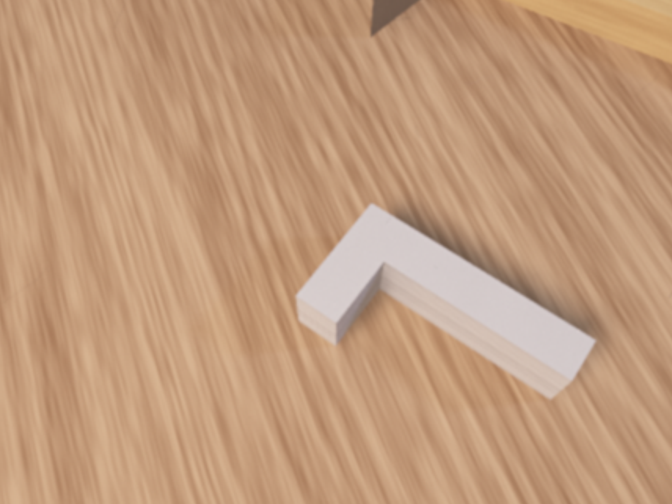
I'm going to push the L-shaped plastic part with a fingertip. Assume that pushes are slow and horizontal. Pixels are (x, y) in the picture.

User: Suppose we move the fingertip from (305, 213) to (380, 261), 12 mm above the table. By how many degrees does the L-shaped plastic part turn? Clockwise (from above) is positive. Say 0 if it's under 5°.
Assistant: 0
